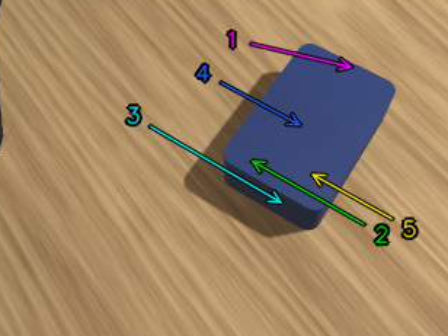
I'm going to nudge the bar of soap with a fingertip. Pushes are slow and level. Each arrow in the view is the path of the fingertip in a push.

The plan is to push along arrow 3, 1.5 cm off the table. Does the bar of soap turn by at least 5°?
Yes.
